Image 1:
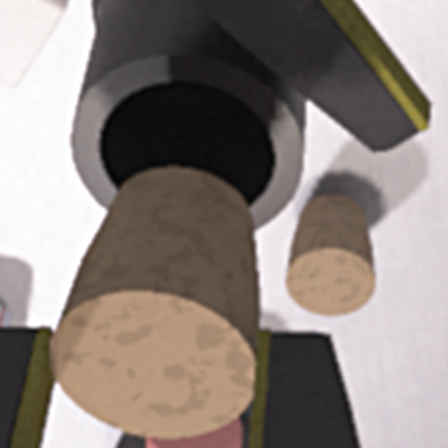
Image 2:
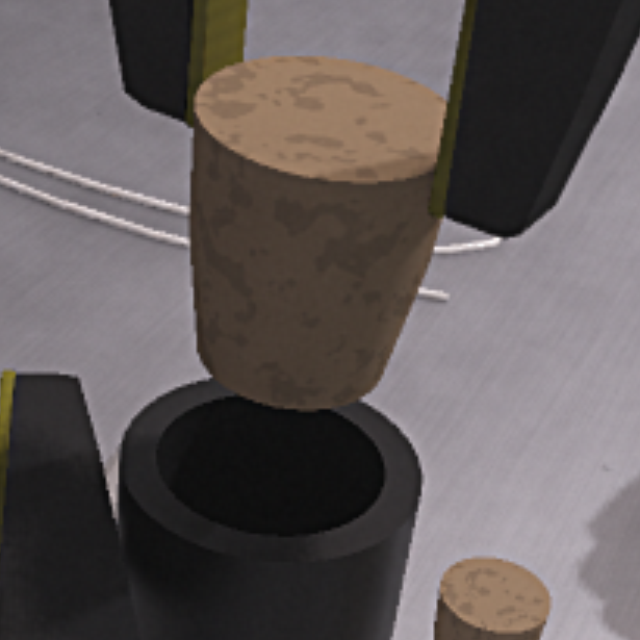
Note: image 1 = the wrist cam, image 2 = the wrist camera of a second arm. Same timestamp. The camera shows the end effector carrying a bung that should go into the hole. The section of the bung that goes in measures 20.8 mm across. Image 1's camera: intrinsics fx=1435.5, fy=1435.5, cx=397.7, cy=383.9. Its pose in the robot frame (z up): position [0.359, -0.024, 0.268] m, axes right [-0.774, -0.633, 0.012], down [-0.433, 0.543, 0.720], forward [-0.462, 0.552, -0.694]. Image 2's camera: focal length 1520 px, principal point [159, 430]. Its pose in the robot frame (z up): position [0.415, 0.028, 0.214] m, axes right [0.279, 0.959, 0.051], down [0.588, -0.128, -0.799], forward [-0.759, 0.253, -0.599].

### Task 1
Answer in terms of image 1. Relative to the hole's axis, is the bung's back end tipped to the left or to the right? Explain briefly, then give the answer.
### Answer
Leading end at [182, 226]
20 mm back along its center line: [158, 344]
If it were straight, that would be at [165, 344]
The difference has a component of 7.4 px to the left
At about 9.37 px/mm, that's 7.4 / 9.37 = 0.8 mm
Its back end leans asin(0.8 / 20) = 2° that way, so its leading end points to the right
=> Left

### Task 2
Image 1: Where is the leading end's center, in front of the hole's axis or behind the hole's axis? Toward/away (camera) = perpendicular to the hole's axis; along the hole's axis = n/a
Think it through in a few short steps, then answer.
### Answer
Image 1: leading end at [182, 226], hole at [187, 155]
Image 2: leading end at [290, 352], hole at [270, 461]
Let g be the gap along the axis, d the offset away from image 1's camera, and s the offset to the right in image 1
s ≈ 0.6 mm
In image 1 it looks 8.3 mm out along the axis: 0.61 g + 0.79 d = 8.3
In image 2 it looks 0.6 mm across the axis (right is positive): 0.63 d - 0.77 s = 0.6
Solving: g = 11.4 mm, d = 1.7 mm
=> Behind
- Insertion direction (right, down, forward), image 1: [-0.01, -0.72, 0.69]
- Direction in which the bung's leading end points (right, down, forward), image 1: [0.03, -0.72, 0.70]
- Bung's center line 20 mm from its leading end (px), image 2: [323, 155]
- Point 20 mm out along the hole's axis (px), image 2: [292, 279]
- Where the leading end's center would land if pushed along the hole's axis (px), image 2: [278, 450]
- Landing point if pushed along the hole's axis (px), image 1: [191, 167]

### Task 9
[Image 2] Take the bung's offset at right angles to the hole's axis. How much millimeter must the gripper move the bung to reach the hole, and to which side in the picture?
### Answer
0.6 mm to the left

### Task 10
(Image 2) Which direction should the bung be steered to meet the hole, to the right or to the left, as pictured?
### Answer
It should be steered to the left.
